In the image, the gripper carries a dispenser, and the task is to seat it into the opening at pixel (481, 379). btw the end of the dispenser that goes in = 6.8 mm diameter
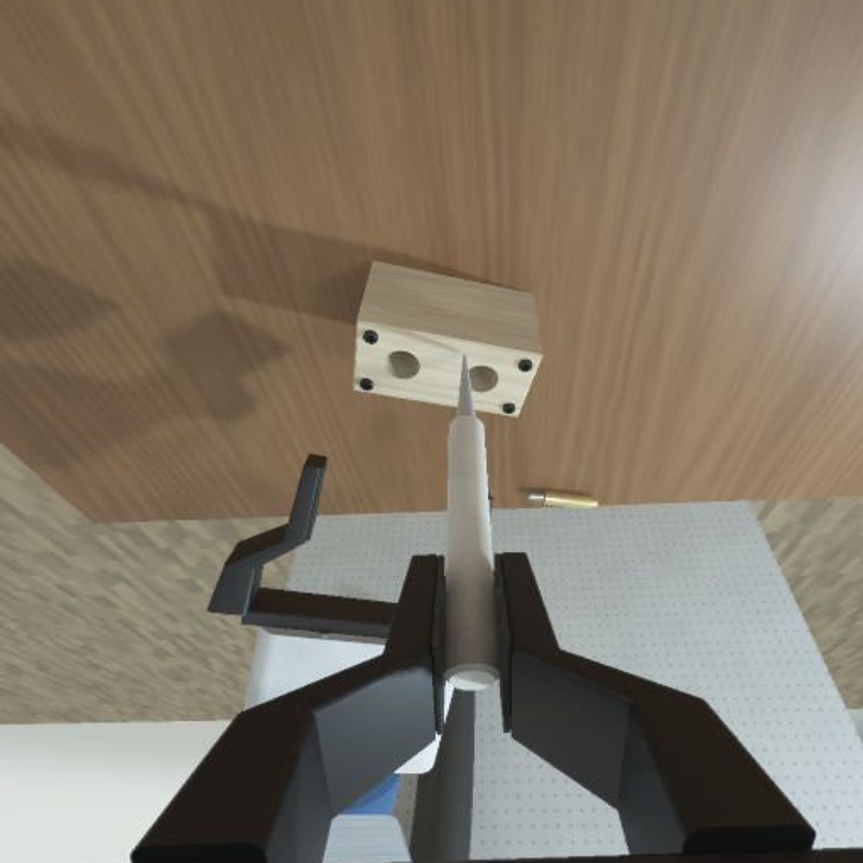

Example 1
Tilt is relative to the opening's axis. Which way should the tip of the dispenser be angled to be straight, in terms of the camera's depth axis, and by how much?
Toward the camera, 6°
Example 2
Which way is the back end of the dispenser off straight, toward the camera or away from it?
Toward the camera, by 6°.
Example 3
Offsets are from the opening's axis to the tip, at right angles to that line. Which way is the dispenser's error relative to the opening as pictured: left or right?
Left
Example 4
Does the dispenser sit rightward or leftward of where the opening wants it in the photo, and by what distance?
Leftward, 6.5 mm
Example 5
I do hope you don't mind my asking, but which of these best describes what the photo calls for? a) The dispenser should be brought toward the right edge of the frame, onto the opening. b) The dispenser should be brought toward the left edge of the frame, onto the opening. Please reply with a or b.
a
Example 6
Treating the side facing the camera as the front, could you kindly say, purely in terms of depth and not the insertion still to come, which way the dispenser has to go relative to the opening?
Toward the back
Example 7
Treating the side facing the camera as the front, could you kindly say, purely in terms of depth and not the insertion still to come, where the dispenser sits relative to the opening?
In front of it
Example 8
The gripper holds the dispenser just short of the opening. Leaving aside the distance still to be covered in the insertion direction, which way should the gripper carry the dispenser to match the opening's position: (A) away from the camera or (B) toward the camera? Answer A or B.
A
